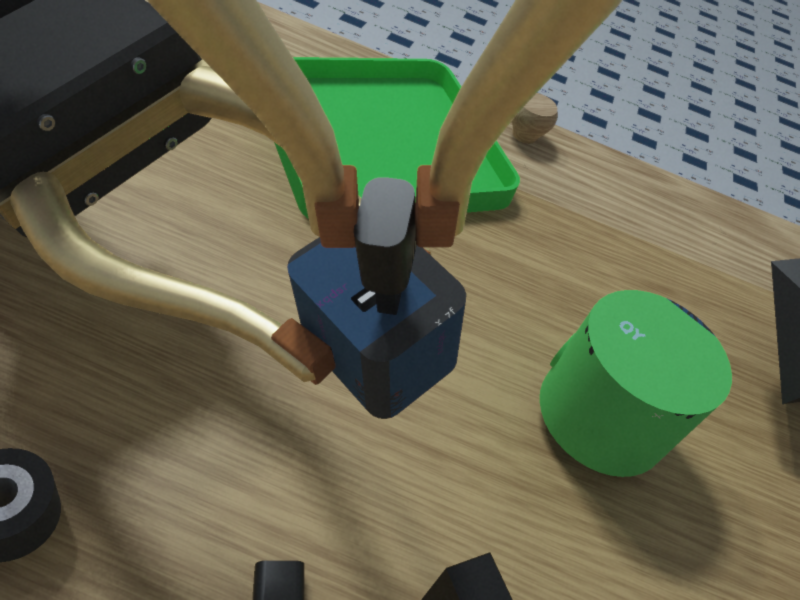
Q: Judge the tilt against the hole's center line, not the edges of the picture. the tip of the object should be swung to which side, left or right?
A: left
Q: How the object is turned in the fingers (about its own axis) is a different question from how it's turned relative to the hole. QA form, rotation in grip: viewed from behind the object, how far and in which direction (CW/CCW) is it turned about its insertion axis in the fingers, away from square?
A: 11° CW
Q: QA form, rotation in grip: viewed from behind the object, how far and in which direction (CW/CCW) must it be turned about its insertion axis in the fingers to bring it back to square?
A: 11° CCW
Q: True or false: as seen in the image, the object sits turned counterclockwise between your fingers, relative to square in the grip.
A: False
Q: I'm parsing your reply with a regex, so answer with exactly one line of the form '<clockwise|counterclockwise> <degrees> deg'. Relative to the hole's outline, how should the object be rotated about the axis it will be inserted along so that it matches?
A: clockwise 39 deg
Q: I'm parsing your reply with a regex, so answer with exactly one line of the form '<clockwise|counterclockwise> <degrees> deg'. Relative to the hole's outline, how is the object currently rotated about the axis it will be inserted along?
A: counterclockwise 39 deg
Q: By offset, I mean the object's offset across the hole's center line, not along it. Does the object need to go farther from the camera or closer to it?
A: Farther from the camera, by 1.7 mm.
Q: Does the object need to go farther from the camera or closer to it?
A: Farther from the camera, by 1.7 mm.
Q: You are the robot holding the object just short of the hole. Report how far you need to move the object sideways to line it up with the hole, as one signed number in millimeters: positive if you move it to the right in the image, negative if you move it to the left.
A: -3.1 mm
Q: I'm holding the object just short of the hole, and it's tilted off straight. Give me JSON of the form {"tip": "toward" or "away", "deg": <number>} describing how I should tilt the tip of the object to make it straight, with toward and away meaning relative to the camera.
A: {"tip": "toward", "deg": 2}
